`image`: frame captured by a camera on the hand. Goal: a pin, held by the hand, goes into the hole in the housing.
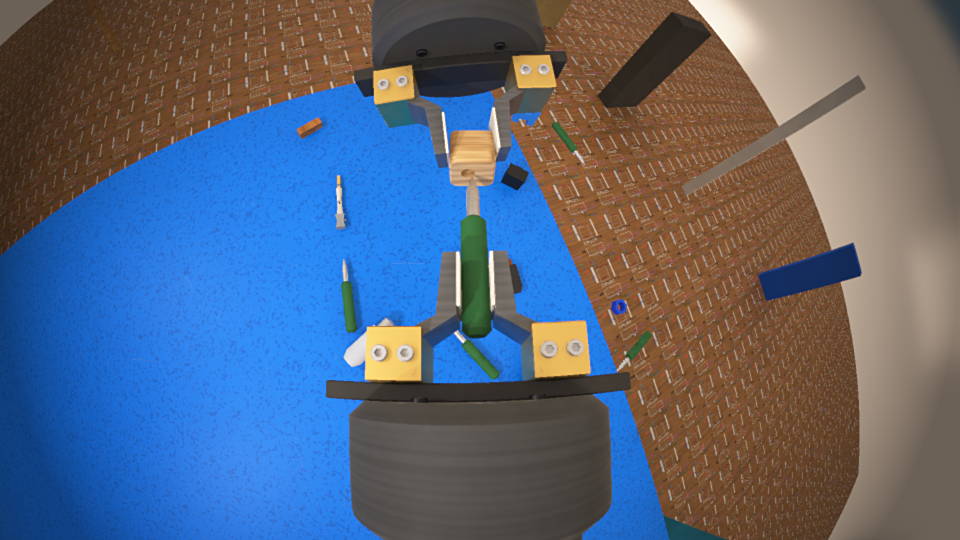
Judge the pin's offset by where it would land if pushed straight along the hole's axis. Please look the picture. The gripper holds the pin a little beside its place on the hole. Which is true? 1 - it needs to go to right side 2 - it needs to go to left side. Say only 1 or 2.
2
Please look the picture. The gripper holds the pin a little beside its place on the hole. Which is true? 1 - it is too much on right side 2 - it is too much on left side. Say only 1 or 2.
1
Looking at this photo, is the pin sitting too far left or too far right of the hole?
It's sitting too far right.
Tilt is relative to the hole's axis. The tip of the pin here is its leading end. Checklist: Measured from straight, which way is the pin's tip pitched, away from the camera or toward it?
The tip is pitched 4.0° away from the camera.
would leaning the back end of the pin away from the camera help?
yes
